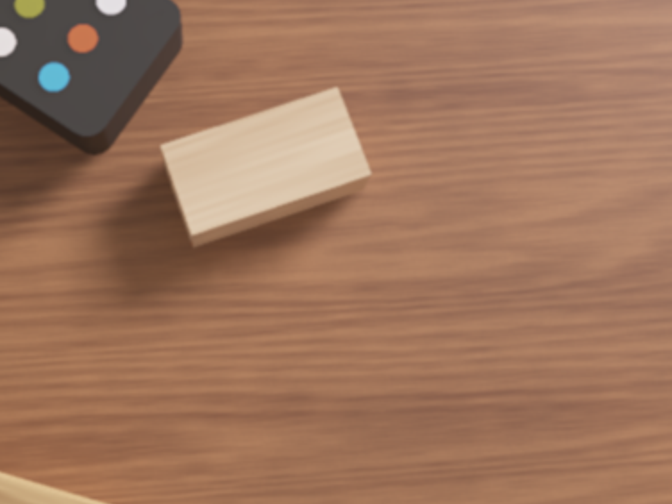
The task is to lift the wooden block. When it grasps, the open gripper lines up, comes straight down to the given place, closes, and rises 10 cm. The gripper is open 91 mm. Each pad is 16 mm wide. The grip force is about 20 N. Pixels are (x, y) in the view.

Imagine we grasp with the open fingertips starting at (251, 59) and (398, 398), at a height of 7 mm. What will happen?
It's held firmly, and lifts cleanly.
